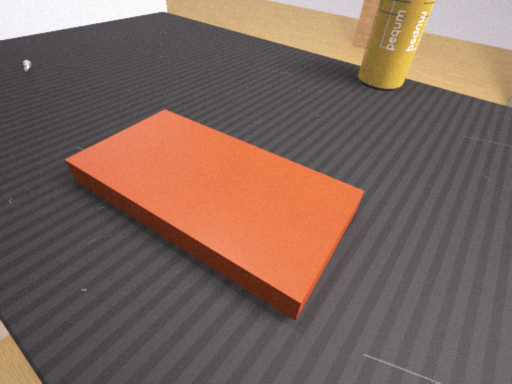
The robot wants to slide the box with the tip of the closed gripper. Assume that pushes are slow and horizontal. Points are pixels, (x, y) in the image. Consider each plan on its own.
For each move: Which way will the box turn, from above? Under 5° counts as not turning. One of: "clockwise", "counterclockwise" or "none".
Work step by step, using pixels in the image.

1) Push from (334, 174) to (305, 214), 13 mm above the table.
Center of mass: (211, 185)
Looking along the push, its line passes 79 mm left of the center of mass.
Pushing on the left turns it clockwise.
Answer: clockwise

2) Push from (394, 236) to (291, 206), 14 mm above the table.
Center of mass: (211, 185)
Looking along the push, its line passes 1 mm left of the center of mass.
That leaves almost no lever to turn it.
Answer: none

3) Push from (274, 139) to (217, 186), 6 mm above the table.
Center of mass: (211, 185)
Looking along the push, its line passes 1 mm left of the center of mass.
That leaves almost no lever to turn it.
Answer: none

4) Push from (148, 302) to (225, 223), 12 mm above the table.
Center of mass: (211, 185)
Looking along the push, its line passes 35 mm right of the center of mass.
Pushing on the right turns it counterclockwise.
Answer: counterclockwise

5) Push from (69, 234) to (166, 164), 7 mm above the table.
Center of mass: (211, 185)
Looking along the push, its line passes 53 mm left of the center of mass.
Pushing on the left turns it clockwise.
Answer: clockwise

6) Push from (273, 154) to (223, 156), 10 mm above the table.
Center of mass: (211, 185)
Looking along the push, its line passes 41 mm right of the center of mass.
Pushing on the right turns it counterclockwise.
Answer: counterclockwise

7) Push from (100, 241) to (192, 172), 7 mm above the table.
Center of mass: (211, 185)
Looking along the push, its line passes 27 mm left of the center of mass.
Pushing on the left turns it clockwise.
Answer: clockwise

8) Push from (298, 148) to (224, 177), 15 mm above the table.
Center of mass: (211, 185)
Looking along the push, its line passes 1 mm left of the center of mass.
That leaves almost no lever to turn it.
Answer: none
